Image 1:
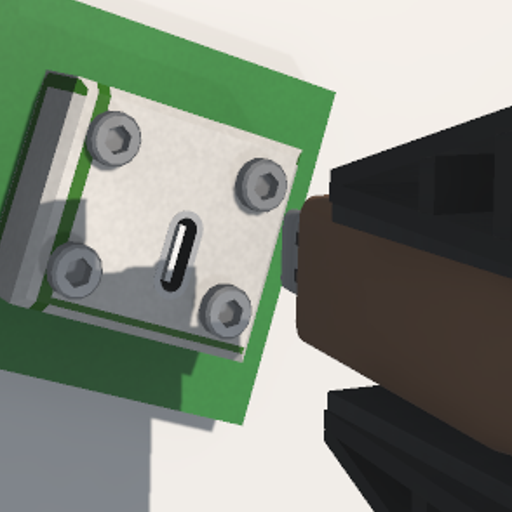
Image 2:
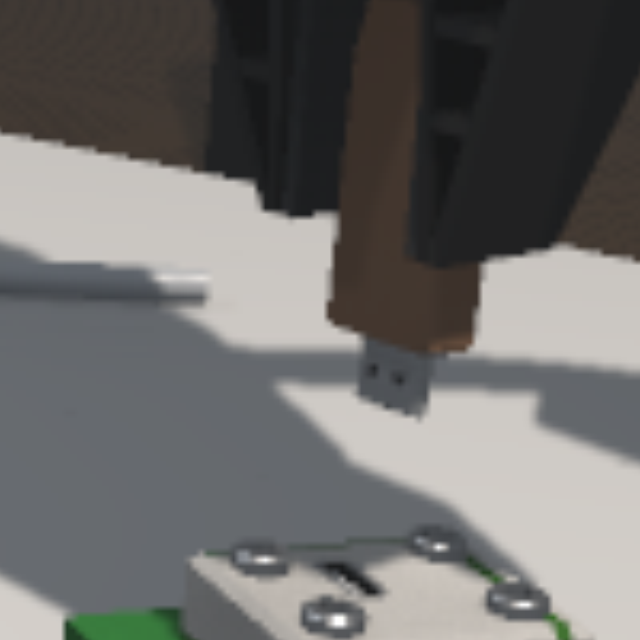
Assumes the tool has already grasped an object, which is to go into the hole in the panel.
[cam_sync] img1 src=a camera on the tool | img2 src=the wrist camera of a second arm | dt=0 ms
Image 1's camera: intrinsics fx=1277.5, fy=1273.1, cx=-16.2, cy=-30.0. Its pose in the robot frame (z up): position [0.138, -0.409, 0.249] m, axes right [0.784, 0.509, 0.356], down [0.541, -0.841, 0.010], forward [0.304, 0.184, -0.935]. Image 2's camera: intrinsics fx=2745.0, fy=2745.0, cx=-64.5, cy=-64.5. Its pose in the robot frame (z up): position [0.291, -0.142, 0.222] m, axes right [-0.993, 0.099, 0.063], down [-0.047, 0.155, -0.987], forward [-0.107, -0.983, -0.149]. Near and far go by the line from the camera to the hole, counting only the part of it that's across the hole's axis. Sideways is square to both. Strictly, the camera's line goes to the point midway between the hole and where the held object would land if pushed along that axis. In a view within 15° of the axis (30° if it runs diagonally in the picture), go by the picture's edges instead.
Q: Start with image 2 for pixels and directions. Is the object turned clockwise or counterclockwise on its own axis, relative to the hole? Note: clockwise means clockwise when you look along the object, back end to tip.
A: Counterclockwise

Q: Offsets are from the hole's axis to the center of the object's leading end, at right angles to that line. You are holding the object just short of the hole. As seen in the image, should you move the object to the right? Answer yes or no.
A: No

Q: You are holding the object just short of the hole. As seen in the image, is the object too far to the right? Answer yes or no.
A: Yes

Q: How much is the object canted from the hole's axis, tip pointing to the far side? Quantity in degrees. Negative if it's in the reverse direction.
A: -3

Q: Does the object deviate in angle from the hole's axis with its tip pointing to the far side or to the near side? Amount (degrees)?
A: Near side, 3°

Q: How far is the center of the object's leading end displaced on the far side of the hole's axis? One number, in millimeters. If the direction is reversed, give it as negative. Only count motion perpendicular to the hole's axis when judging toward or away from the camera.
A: -4.5

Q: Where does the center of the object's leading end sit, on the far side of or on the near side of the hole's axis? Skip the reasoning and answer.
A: Near side

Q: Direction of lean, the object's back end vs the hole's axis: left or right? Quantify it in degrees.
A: Right, 1°
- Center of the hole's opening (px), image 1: [178, 254]
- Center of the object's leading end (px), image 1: [291, 249]
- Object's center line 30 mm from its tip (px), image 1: [494, 340]
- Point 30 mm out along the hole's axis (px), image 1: [339, 325]
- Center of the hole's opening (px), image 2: [350, 578]
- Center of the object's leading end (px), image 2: [390, 406]
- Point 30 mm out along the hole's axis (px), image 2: [376, 288]
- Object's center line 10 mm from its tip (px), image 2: [402, 306]
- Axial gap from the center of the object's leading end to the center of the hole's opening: 19.6 mm
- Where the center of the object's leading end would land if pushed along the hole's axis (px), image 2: [373, 598]
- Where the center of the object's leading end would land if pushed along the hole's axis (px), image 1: [192, 212]

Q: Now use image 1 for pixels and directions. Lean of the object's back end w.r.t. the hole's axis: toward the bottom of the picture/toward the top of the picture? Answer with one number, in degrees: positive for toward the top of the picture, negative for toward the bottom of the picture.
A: -2

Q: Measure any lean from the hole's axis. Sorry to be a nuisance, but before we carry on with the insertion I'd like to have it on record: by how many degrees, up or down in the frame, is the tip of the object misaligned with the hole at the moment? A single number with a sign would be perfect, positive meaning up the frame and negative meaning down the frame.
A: +2°
